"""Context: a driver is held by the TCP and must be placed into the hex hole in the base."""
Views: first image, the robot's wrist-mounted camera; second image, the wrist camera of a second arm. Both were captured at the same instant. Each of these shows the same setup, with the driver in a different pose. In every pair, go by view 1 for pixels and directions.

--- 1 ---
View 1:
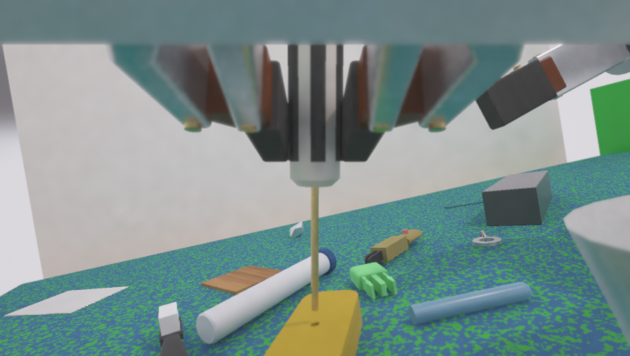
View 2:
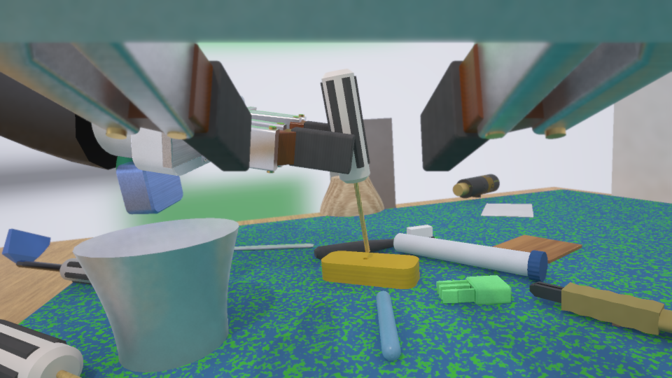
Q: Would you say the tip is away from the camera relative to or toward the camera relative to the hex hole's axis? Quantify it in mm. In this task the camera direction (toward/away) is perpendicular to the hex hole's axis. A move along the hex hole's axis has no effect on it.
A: Away, 2 mm

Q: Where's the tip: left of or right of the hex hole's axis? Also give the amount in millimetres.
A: Right, 1 mm

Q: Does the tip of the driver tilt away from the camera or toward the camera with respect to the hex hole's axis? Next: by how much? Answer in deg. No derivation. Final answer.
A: Away, 6 deg

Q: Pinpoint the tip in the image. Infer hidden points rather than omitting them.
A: x=314, y=309

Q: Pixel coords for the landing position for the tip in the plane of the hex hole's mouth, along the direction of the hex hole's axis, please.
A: x=316, y=321

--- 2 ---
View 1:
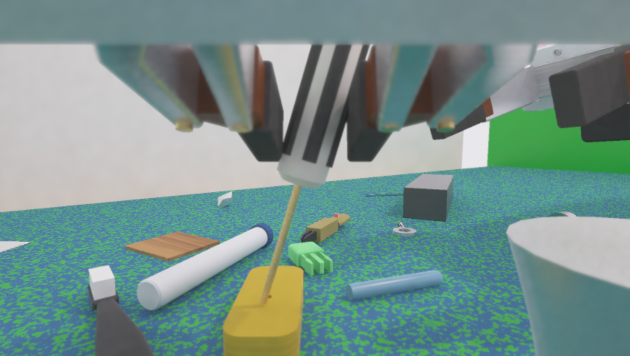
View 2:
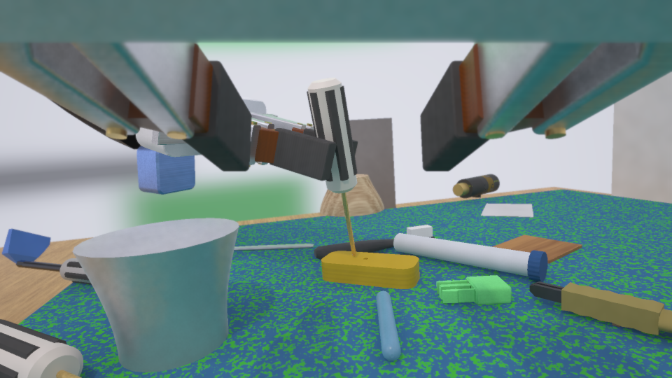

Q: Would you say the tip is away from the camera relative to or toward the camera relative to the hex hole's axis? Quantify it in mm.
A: Toward, 9 mm

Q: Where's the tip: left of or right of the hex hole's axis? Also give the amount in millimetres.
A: Left, 2 mm

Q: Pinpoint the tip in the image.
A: x=263, y=302

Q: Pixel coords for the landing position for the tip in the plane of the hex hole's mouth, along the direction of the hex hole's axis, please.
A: x=263, y=305

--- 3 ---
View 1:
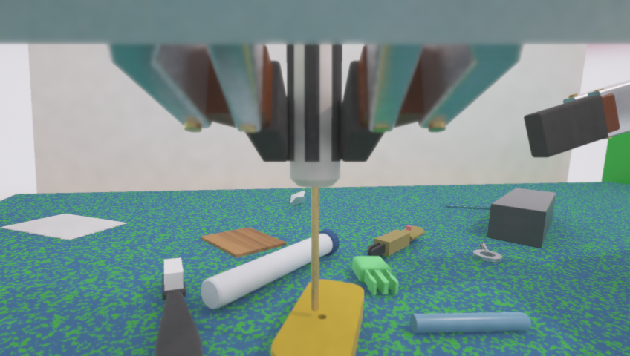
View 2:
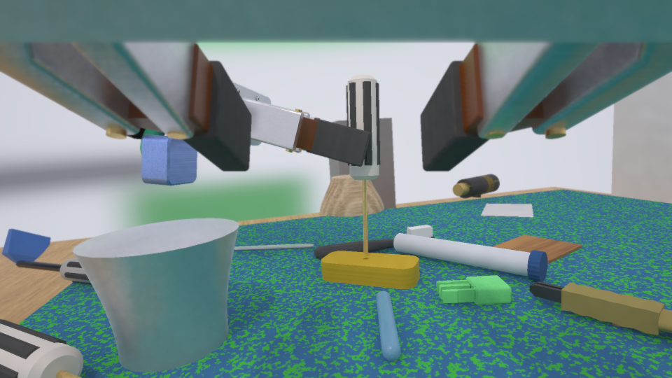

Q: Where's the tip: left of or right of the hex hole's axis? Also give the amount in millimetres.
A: Left, 3 mm

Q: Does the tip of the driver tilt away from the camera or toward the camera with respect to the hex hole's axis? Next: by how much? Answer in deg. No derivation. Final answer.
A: Toward, 2 deg

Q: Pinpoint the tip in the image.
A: x=315, y=309

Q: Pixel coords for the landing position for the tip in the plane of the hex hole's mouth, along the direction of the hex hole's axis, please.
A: x=314, y=316

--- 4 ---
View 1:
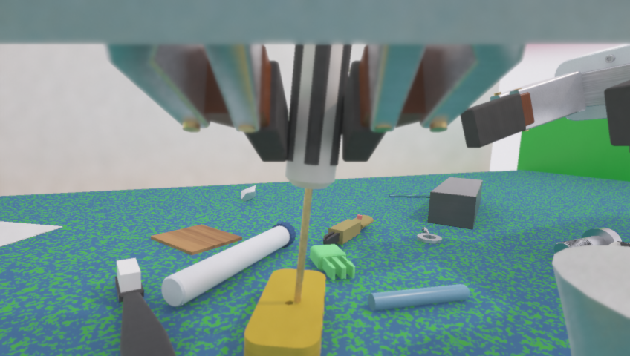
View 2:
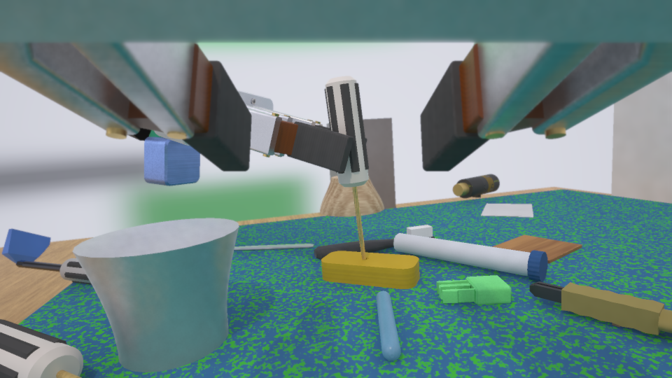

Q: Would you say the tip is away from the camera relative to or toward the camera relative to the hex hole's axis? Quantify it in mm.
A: 0 mm

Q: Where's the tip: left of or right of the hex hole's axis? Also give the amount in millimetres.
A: Right, 4 mm

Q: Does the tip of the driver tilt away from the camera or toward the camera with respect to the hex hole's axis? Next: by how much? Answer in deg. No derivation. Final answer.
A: Away, 3 deg

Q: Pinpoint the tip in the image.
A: x=297, y=301

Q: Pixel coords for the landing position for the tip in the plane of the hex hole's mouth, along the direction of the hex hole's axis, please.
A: x=297, y=302

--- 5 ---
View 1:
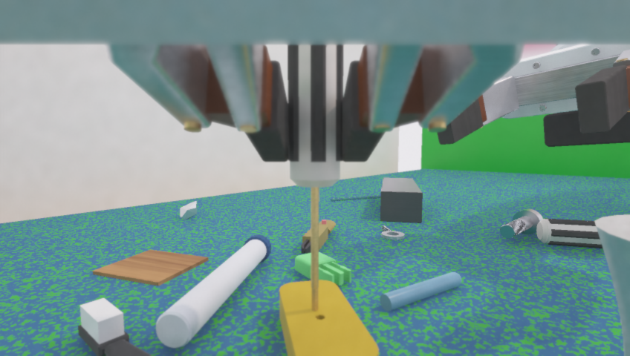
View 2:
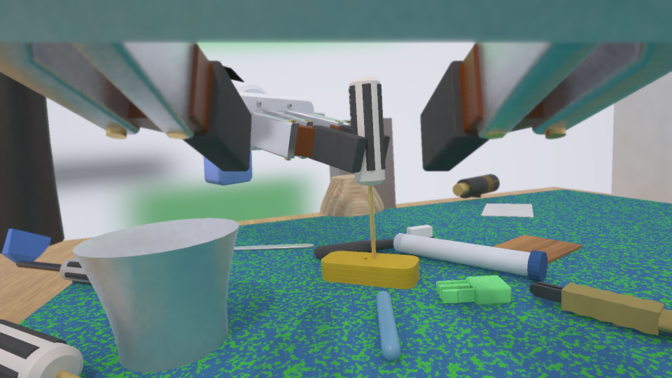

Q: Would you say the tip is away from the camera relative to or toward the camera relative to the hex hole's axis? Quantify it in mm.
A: Away, 6 mm

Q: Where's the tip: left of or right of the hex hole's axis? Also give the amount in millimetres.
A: Left, 2 mm

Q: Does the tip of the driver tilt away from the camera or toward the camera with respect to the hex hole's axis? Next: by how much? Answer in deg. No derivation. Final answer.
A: 0 deg

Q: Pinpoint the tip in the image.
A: x=314, y=309

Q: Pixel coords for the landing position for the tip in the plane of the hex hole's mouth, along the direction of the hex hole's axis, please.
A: x=314, y=309
